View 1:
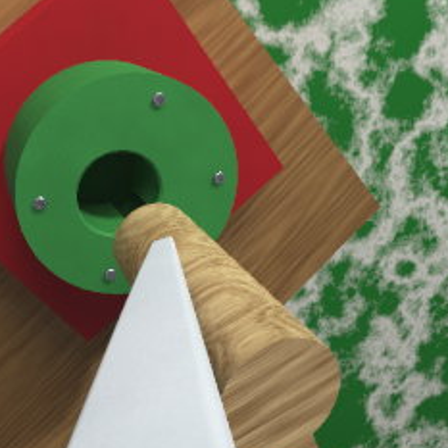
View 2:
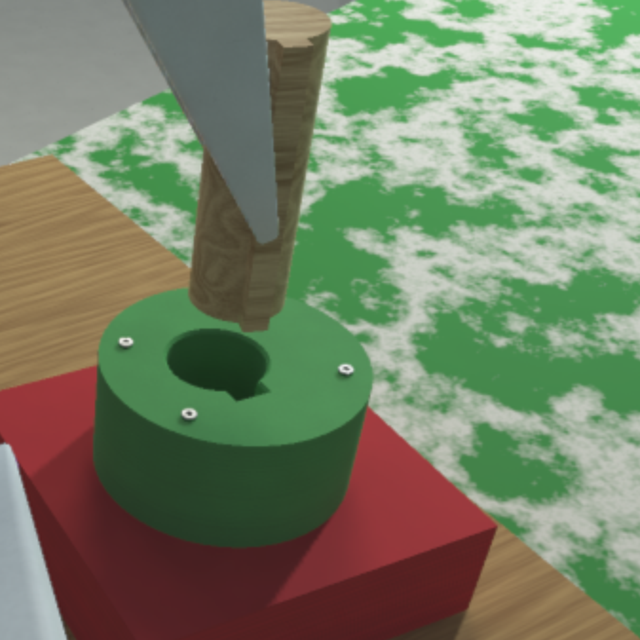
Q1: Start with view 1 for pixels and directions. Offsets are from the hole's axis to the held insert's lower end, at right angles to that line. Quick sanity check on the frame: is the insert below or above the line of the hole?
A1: Below

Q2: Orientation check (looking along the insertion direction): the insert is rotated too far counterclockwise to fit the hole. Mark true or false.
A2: False

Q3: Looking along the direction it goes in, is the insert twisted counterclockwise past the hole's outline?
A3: No.

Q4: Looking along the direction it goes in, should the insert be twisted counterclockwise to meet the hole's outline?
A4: Yes.

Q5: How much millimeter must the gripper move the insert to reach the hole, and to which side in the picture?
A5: 3.2 mm to the left
